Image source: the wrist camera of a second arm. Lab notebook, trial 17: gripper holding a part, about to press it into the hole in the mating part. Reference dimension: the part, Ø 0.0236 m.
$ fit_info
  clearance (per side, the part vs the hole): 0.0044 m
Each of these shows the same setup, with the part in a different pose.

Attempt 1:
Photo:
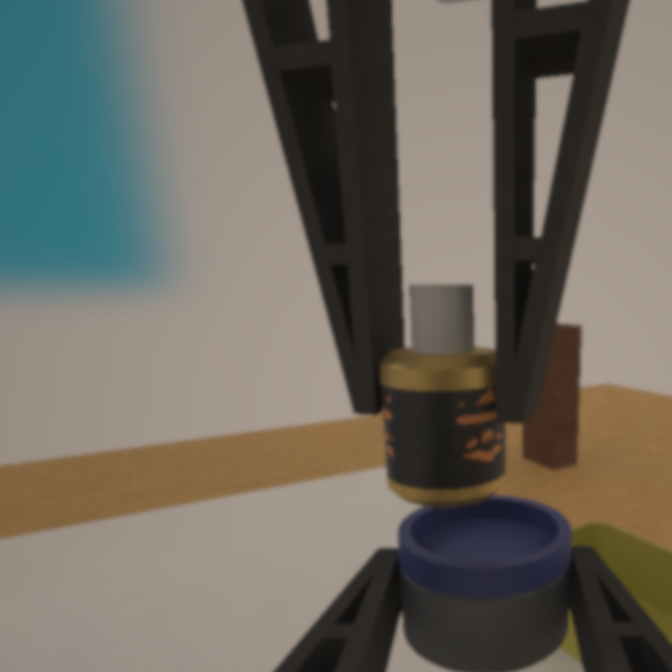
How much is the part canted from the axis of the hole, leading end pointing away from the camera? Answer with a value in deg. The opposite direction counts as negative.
0
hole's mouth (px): [484, 525]
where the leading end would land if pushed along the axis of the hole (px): [448, 540]
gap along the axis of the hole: 11.2 mm

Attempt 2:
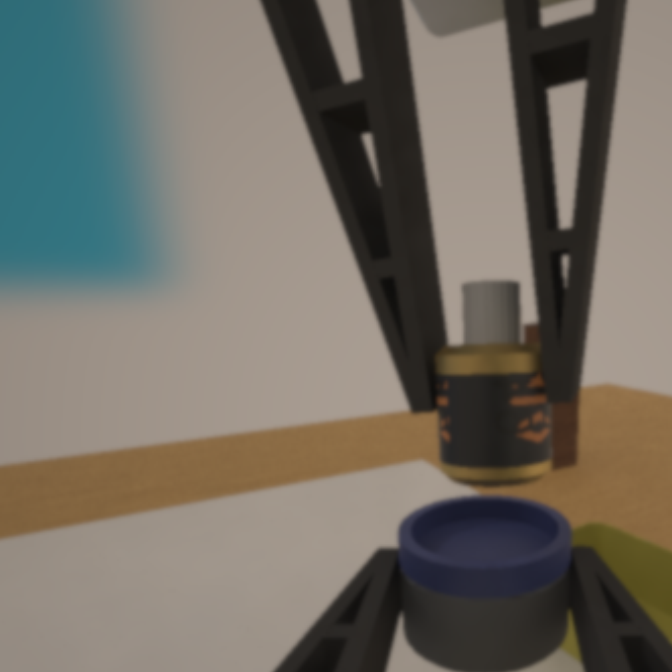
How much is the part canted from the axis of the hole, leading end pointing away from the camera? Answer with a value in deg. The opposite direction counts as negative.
-6
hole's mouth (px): [484, 525]
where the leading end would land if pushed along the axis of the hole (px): [496, 527]
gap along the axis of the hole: 11.6 mm

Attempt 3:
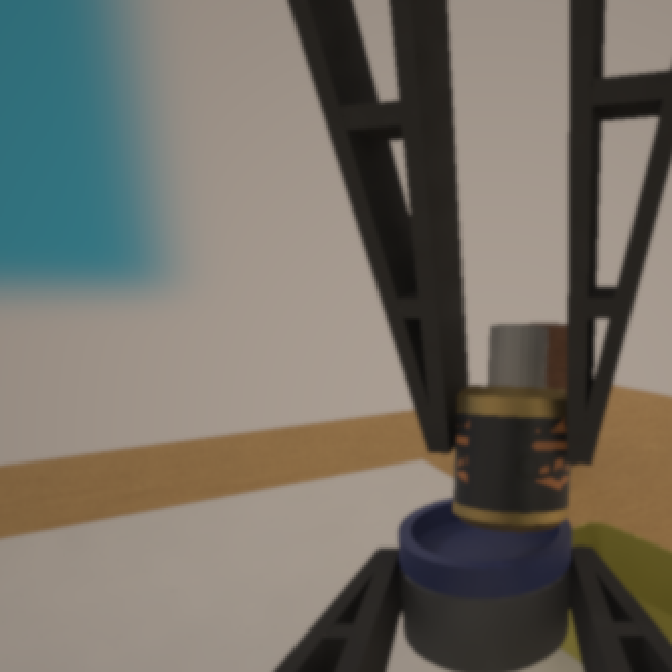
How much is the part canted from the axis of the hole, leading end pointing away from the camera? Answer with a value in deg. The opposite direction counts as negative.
-11
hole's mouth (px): [484, 525]
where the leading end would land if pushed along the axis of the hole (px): [509, 536]
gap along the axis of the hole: 3.6 mm
